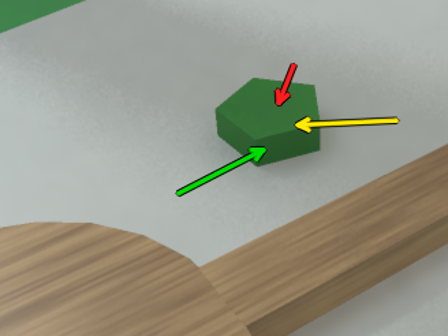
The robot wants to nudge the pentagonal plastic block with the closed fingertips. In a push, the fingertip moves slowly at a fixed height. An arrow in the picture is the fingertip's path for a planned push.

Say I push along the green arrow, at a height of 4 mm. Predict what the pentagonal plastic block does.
It slides, and turns counterclockwise by about 10° (seen from above).

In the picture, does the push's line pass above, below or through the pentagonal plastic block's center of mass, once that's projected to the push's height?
Below it

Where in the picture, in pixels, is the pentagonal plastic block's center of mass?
(272, 119)

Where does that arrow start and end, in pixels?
From (178, 193) to (263, 149)
